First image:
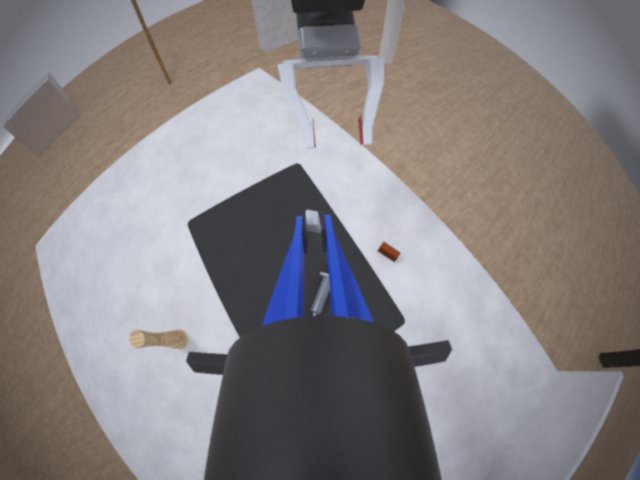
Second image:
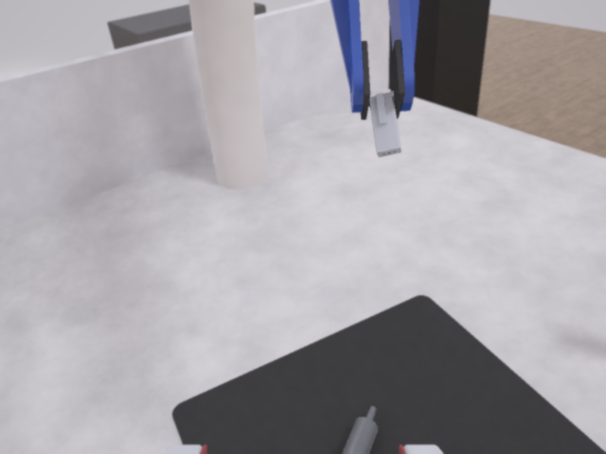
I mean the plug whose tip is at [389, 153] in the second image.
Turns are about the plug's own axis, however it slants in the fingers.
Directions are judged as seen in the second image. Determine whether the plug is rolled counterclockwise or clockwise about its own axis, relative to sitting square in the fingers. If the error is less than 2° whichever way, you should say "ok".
Counterclockwise
